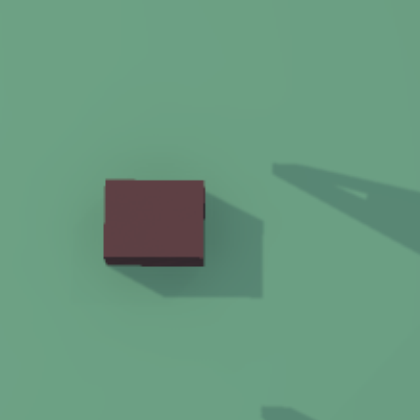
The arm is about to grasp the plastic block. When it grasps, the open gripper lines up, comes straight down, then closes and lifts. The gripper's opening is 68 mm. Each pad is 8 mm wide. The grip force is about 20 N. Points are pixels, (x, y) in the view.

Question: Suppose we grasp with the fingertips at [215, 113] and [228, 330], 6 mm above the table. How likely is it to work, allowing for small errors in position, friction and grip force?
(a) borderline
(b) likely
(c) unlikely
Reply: a
